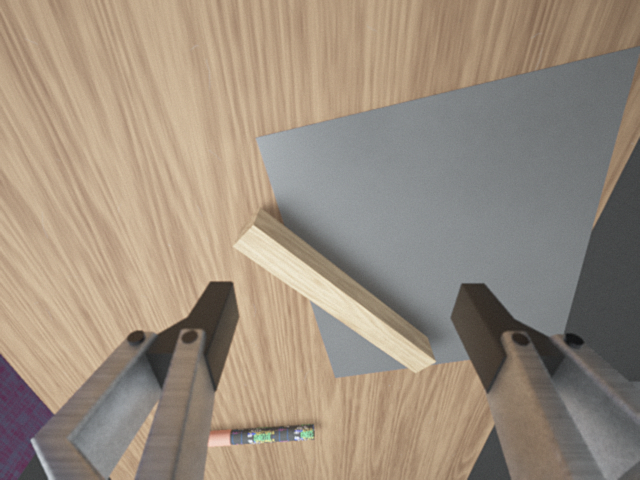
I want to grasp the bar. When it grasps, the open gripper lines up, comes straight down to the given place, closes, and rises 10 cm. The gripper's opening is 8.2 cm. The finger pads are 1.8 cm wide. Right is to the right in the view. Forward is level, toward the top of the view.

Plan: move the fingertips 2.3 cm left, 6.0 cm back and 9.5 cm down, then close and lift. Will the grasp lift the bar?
Yes.

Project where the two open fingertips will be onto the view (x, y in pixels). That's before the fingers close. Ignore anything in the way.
[246, 270] and [358, 270]

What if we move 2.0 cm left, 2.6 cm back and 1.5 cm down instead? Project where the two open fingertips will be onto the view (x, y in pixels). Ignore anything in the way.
[209, 318] and [387, 319]

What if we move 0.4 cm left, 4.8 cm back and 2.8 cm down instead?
[253, 330] and [406, 331]
